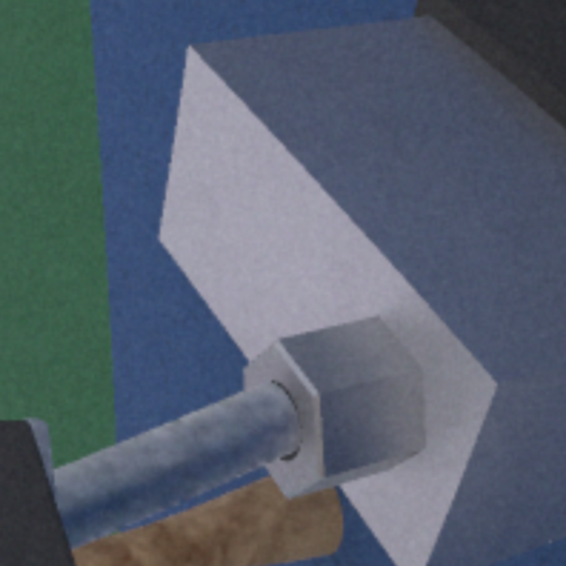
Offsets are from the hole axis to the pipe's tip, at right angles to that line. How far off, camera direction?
1.2 mm too close to the camera.
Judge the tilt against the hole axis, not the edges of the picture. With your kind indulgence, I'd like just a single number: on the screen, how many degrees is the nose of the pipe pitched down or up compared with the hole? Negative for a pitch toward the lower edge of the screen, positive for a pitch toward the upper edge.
+8.6°
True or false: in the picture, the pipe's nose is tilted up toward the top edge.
True
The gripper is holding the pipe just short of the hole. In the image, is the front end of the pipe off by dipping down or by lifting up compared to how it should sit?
up
